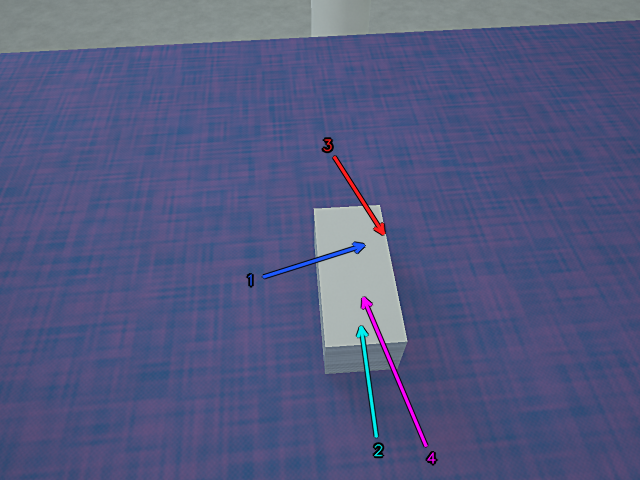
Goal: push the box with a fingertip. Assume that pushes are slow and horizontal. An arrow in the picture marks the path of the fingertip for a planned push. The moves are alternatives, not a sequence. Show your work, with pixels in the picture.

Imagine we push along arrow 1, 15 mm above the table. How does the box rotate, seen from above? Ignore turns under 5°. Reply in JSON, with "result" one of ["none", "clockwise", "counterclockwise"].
Center of mass: (353, 285)
Path: (264, 276) to (363, 245)
Looking along the push, its line passes 15 mm left of the center of mass.
Pushing on the left turns it clockwise.
Answer: {"result": "clockwise"}

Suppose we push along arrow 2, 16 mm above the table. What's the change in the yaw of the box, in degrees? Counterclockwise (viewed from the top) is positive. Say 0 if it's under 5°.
Center of mass: (353, 285)
Path: (376, 436) to (361, 327)
The line of the push goes through the center of mass.
That leaves almost no lever to turn it.
Answer: 0
